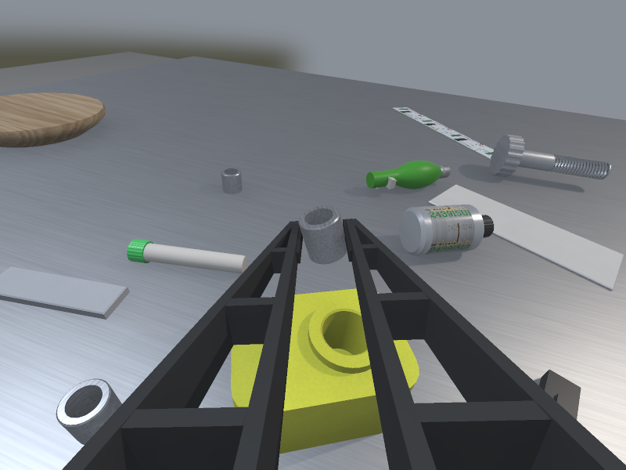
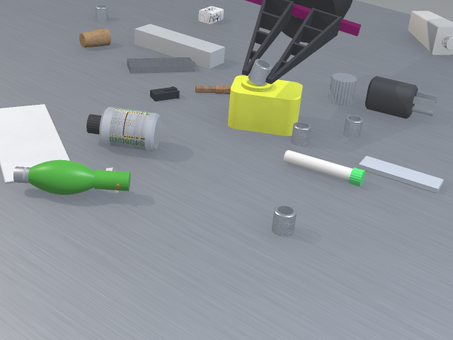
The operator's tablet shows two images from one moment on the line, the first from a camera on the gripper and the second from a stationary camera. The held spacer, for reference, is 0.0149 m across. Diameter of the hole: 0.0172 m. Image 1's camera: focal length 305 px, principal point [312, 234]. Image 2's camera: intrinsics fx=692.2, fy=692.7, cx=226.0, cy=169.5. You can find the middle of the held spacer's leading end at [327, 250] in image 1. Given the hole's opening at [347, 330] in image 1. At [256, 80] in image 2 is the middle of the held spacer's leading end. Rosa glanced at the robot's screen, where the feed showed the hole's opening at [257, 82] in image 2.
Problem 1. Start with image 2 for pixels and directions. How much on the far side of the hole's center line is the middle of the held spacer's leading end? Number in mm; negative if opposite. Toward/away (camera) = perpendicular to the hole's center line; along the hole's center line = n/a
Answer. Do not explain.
-27

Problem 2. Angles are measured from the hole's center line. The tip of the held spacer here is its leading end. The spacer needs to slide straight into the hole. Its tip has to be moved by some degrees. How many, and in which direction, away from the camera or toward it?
7 degrees, toward the camera.

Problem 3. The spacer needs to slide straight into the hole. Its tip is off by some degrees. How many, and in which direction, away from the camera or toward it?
7 degrees, away from the camera.
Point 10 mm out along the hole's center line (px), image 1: [352, 311]
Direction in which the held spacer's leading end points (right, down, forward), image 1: [0.23, 0.79, 0.56]
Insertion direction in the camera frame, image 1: [-0.08, 0.79, 0.61]
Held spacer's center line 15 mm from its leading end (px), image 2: [263, 64]
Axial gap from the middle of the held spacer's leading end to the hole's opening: 13 mm
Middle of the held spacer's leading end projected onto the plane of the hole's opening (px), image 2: [255, 94]
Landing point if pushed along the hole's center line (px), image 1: [324, 274]

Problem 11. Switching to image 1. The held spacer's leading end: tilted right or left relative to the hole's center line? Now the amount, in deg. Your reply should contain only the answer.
Right, 18°

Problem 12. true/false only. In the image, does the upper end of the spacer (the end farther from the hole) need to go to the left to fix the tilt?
false

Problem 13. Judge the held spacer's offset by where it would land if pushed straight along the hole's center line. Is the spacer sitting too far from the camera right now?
Yes
